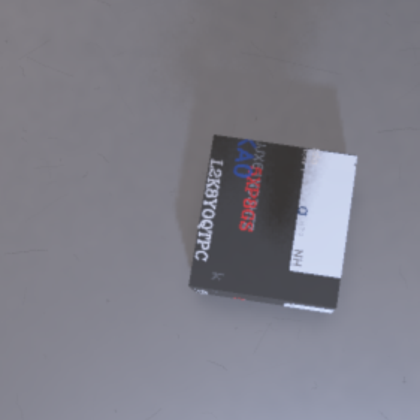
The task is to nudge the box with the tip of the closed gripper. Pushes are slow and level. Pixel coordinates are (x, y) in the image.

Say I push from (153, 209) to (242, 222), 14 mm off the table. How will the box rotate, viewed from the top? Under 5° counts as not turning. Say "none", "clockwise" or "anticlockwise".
none
